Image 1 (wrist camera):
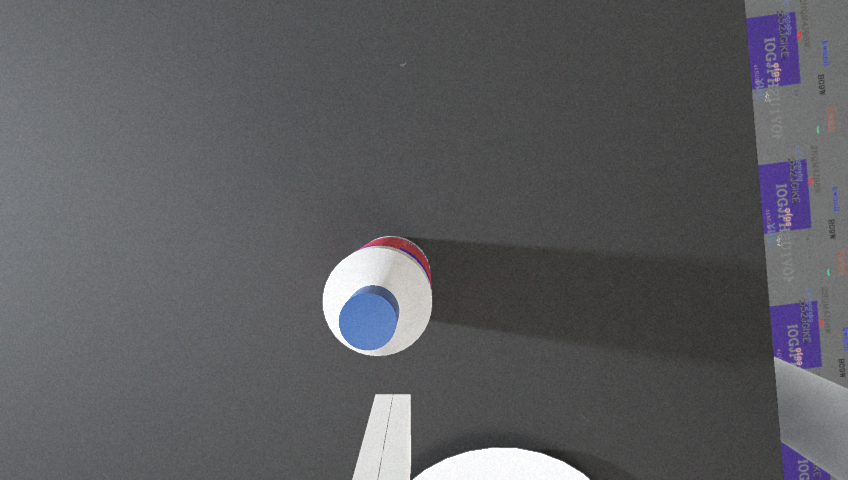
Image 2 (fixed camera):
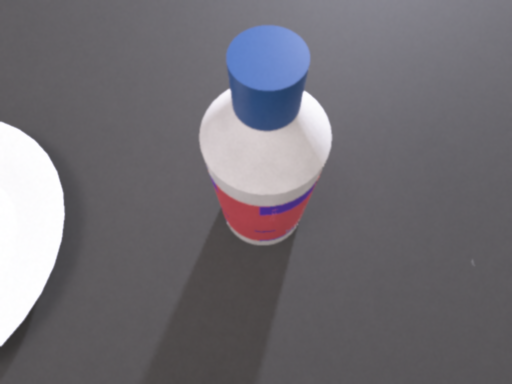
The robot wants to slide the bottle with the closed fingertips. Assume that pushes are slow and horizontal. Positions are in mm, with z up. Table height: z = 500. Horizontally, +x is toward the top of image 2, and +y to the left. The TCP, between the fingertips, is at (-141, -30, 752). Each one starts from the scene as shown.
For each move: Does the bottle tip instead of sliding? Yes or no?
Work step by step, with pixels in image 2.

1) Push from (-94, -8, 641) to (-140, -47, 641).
Center of mass: (263, 173)
Path: (181, 34) to (276, 125)
The push is 141 mm up, and the edge of the base is 31 mm past the center of mass.
Tipping takes table friction over about 0.2, and most tables have more.
Answer: Yes

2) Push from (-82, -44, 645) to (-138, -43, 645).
Center of mass: (263, 173)
Path: (266, 5) to (267, 115)
The push is 145 mm up, and the edge of the base is 31 mm past the center of mass.
Tipping takes table friction over about 0.2, and most tables have more.
Answer: Yes
